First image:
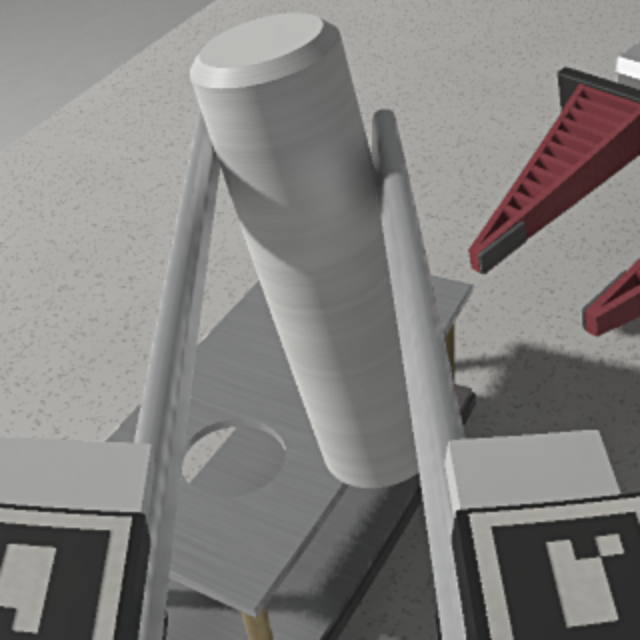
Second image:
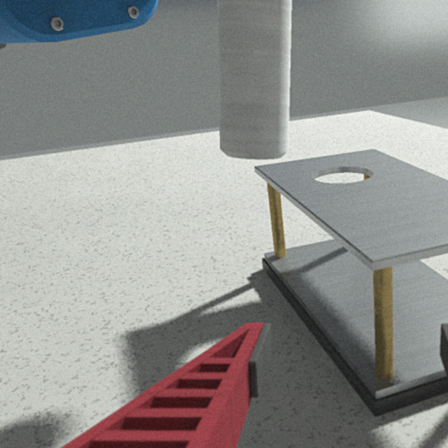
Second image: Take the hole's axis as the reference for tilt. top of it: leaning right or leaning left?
right

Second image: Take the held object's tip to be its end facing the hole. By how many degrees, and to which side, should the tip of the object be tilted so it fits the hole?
6° to the right

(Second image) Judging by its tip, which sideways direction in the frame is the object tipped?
Left

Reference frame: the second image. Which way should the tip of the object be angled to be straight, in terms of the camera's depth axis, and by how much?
Away from the camera, 6°

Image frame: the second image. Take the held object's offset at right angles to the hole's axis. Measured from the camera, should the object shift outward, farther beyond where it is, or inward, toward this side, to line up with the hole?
Outward

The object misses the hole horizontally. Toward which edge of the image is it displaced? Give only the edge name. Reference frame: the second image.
left

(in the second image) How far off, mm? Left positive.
30 mm
